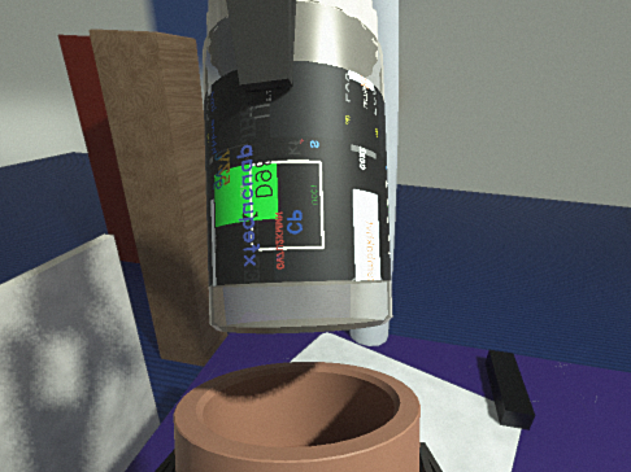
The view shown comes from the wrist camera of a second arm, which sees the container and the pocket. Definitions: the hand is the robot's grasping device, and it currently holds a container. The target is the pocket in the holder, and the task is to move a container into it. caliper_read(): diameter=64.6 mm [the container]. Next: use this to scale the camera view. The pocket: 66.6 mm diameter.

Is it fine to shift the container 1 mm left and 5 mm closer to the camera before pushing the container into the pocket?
Not yet. Tilt the container's tail end 7° closer to the camera, pivoting on its leading end. Then make that move, and slide it straight in.
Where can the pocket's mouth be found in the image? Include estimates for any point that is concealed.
[300, 396]
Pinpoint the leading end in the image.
[303, 324]
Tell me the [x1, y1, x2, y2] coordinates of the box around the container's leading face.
[216, 317, 386, 333]
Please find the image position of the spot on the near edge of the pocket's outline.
[300, 443]
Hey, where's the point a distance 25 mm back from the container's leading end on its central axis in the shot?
[300, 255]
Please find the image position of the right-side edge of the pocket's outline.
[391, 392]
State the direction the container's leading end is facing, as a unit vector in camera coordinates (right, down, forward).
[0.03, 1.00, -0.02]
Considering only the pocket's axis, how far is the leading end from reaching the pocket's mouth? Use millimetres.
25 mm
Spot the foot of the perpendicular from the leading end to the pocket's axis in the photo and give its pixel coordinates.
[299, 326]
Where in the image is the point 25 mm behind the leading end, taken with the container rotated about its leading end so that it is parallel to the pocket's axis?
[302, 255]
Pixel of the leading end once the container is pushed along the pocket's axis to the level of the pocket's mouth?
[303, 391]
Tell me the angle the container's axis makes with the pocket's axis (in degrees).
7
